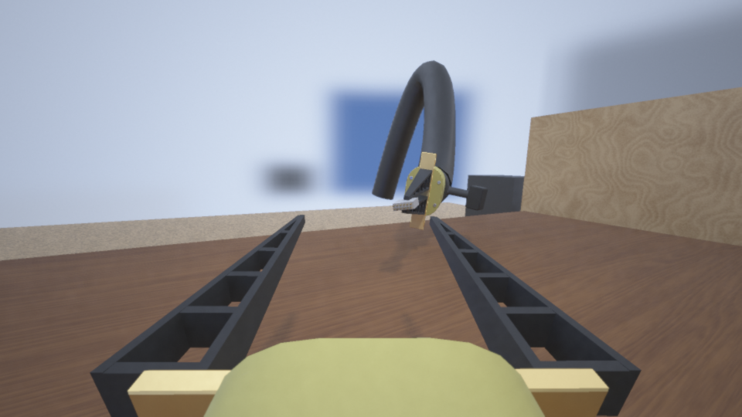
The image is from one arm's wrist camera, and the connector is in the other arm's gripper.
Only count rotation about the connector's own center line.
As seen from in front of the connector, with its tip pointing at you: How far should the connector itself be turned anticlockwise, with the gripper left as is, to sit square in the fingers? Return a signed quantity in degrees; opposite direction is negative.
-17
